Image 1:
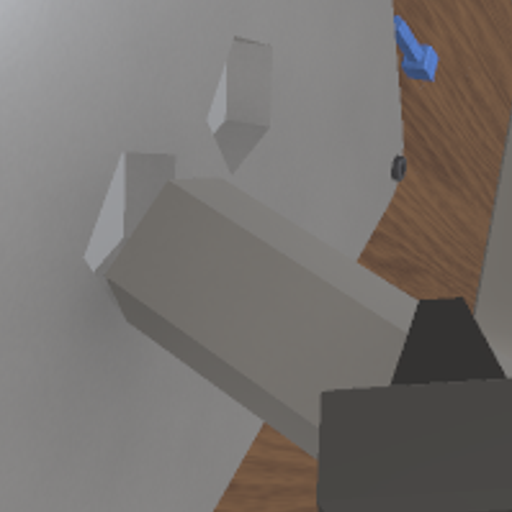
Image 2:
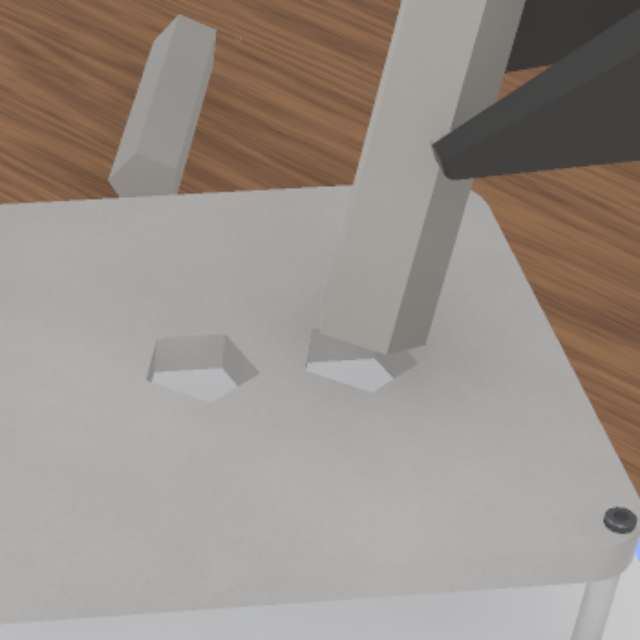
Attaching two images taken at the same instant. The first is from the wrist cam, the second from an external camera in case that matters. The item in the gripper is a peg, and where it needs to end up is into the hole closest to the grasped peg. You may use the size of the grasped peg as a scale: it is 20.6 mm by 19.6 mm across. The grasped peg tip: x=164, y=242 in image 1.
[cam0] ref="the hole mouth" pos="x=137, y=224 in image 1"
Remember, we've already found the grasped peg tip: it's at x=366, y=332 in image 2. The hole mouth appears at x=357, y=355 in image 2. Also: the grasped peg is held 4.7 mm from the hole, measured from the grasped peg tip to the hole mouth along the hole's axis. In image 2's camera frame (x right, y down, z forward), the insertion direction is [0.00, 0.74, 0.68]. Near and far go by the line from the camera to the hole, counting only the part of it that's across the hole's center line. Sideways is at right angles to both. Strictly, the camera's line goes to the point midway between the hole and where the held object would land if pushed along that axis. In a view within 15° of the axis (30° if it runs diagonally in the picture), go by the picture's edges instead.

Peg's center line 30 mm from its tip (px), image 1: x=364, y=377
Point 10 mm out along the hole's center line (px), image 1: x=206, y=239
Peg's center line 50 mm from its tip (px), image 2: x=441, y=62
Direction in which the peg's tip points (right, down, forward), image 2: [-0.17, 0.88, 0.44]
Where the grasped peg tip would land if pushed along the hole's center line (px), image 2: x=363, y=352
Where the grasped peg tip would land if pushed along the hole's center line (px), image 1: x=132, y=235

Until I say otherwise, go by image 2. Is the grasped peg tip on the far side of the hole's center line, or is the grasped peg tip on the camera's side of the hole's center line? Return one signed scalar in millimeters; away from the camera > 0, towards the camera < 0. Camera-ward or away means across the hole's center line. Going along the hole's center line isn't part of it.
1

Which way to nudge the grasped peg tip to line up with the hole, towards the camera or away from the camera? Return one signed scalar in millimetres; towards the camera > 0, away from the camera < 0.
1

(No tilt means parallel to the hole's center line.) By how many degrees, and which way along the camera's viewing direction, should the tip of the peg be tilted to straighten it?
18° away from the camera

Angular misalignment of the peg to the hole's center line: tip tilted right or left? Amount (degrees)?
Left, 6°

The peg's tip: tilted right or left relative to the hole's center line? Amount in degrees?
Left, 6°

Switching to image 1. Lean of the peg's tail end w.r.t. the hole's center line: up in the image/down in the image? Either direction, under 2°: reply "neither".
Down
